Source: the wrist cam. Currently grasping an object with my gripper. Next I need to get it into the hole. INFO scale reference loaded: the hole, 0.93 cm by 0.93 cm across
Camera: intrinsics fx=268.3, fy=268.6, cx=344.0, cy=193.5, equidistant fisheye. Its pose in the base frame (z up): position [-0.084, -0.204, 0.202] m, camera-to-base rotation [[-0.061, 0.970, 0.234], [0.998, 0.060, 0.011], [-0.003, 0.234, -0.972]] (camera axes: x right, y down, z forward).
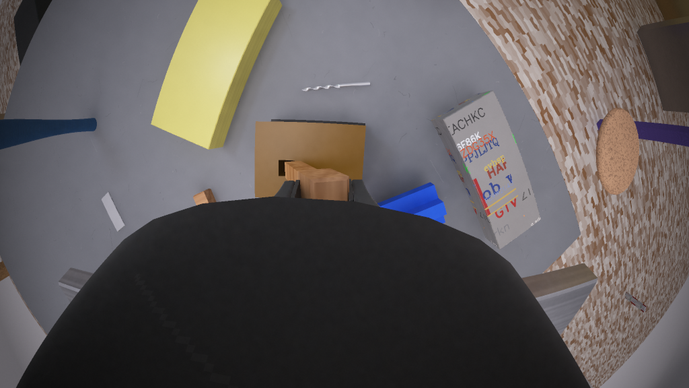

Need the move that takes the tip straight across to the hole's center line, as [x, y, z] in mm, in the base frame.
[0.4, -4.8, 0.0]
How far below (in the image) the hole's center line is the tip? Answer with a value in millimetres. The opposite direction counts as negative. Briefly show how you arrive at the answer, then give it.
Tip at (292, 169), hole at (286, 168)
Gap along the axis ≈ 5.2 mm
Pushed straight in, it lands at (294, 168)
Its miss has a component of 0.2 px up in the image
Scale that way ≈ 1.75 px/mm
Offset = 0.2 / 1.75 = 0.1 mm
=> -0.1
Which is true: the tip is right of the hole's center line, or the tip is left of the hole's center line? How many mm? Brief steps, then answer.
Tip at (292, 169), hole at (286, 168)
Gap along the axis ≈ 5.2 mm
Pushed straight in, it lands at (294, 168)
Its miss has a component of 8.2 px right
Scale that way ≈ 1.71 px/mm
Offset = 8.2 / 1.71 = 4.8 mm
=> 4.8 mm right
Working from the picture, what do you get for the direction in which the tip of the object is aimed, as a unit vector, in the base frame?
[0.03, -0.35, -0.94]
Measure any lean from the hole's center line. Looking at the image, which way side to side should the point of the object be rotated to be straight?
Right
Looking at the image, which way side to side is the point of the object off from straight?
Left
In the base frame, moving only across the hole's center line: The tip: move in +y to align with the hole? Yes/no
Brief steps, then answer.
Move right ≈ -4.8 mm, along [-0.06, 1.00, 0.00]
Move down in the image ≈ 0.1 mm, along [1.00, 0.06, 0.00]
y: -4.8 × 1.0 + 0.1 × 0.06 = -4.8 mm
=> No
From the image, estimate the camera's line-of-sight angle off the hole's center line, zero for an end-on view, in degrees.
15
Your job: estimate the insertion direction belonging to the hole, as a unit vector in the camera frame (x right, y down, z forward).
[0.00, -0.23, 0.97]
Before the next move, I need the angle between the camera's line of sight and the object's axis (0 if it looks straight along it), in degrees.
12
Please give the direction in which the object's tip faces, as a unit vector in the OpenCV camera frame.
[-0.35, -0.21, 0.91]
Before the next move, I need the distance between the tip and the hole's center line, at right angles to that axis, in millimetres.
4.8
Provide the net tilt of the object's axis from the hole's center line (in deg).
20
